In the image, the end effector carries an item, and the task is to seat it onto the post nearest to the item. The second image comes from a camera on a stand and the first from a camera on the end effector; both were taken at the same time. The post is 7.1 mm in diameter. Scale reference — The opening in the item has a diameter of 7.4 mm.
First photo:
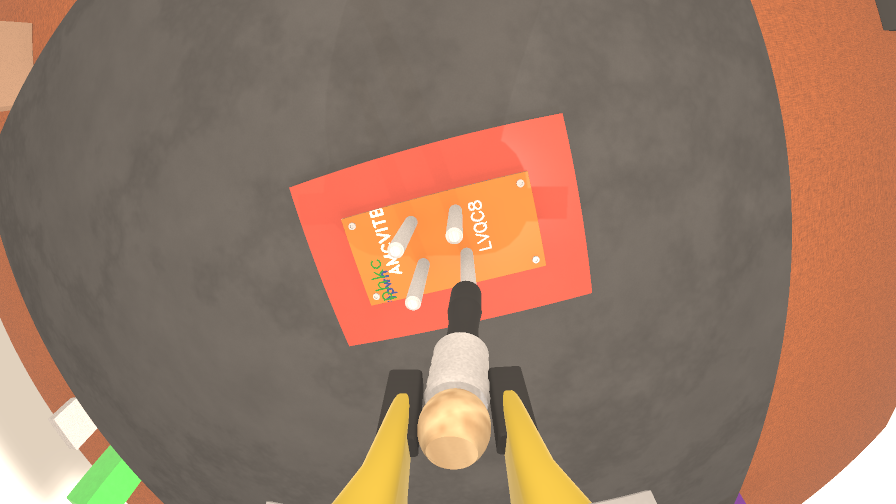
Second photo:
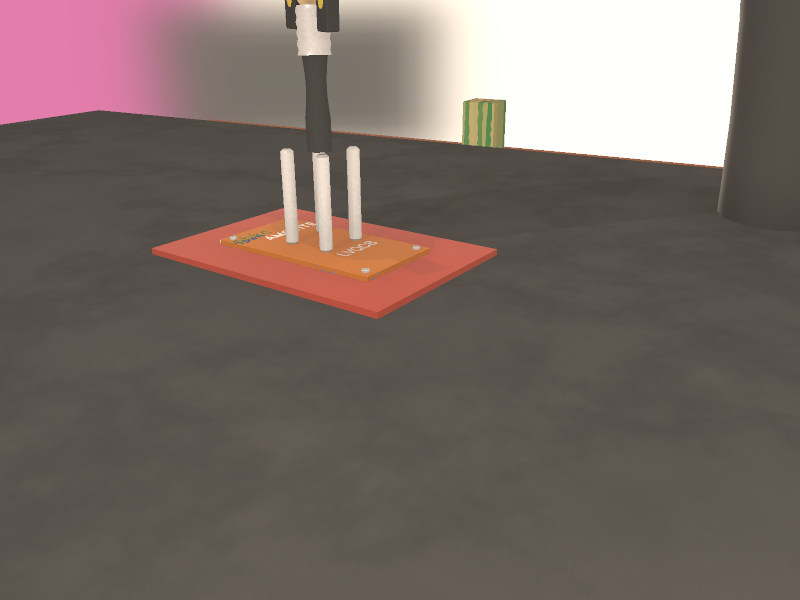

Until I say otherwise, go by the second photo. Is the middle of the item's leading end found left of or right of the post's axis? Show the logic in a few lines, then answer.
Leading end at (319, 151), post at (322, 154)
Gap along the axis ≈ 1.4 mm
Pushed straight on, it lands at (319, 153)
Its miss has a component of 2.2 px left
Scale that way ≈ 1.93 px/mm
Offset = 2.2 / 1.93 = 1.1 mm
Answer: Left

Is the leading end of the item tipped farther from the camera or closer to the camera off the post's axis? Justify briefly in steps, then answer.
If it were straight, the item would be seen about 79° from end-on
It's seen about 83° from end-on
Its tail end leans 83 - 79 = 4° farther from the camera, so its leading end points closer to the camera
Answer: Closer

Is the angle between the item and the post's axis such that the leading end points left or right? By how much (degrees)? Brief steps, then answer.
Leading end at (319, 151)
50 mm back along its center line: (314, 49)
If it were straight, that would be at (314, 49)
The difference has a component of 0.4 px left
At about 2.02 px/mm, that's 0.4 / 2.02 = 0.2 mm
Its tail end leans asin(0.2 / 50) = 0° that way
Answer: 0 deg

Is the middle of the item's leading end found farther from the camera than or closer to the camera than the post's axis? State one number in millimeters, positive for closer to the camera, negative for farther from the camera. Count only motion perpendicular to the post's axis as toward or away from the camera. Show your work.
The second photo: leading end at (319, 151), post at (322, 154)
The first photo: leading end at (466, 294), post at (468, 292)
Let g be the gap along the axis, d the offset away from the second photo's camera, and s the offset to the right in the second photo
s ≈ -1.1 mm
In the second photo it looks 1.5 mm out along the axis: 0.98 g + 0.19 d = 1.5
In the first photo it looks -1.2 mm across the axis (right is positive): -0.79 d + 0.61 s = -1.2
Solving: g = 1.4 mm, d = 0.7 mm
Answer: -0.7

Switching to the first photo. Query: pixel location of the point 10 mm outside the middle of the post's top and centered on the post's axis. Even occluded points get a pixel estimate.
(469, 302)

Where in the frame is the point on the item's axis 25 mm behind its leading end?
(463, 322)

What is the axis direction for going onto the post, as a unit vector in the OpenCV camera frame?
[0.03, -0.31, 0.95]

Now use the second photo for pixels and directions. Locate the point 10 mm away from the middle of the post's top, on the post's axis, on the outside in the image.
(321, 134)

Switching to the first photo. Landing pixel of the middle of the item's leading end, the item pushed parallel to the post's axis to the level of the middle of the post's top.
(466, 293)
